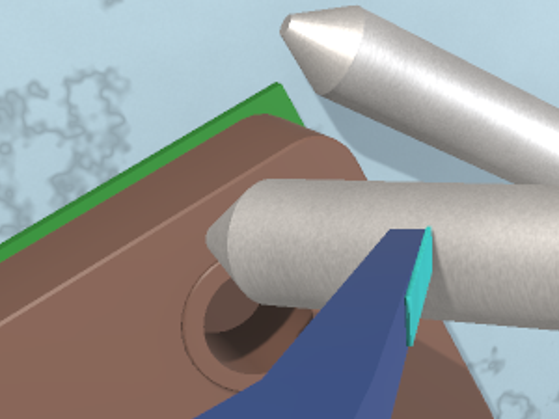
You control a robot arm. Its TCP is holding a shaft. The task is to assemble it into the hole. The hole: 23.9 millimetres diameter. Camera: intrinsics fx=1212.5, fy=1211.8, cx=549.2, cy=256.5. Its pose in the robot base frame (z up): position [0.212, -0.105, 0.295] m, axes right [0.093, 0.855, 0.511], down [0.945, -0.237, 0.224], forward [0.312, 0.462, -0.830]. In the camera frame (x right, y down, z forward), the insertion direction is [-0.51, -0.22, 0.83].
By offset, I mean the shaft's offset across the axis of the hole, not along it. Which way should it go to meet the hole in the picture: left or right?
Right
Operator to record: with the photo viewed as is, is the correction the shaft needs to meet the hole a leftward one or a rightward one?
Rightward
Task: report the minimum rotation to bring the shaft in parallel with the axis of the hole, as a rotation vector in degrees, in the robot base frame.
[31, 1, 0]
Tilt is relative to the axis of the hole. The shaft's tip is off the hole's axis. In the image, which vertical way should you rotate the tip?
Up
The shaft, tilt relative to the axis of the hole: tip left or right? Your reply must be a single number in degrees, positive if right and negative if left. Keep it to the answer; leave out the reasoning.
-30.7
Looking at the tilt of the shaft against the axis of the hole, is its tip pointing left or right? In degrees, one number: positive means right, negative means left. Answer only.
-30.7
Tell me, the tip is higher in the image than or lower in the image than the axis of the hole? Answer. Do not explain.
Higher
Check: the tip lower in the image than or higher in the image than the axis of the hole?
Higher
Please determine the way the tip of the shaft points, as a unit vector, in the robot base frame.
[0.02, -0.52, -0.86]
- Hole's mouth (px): [259, 321]
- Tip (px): [216, 238]
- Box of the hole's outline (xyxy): [204, 267, 312, 374]
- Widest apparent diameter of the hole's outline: 114 px
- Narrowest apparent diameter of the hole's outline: 102 px
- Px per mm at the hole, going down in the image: 4.4
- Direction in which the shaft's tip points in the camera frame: [-0.88, -0.05, 0.48]
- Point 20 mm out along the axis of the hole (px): [290, 347]
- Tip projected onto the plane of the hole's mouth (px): [186, 216]
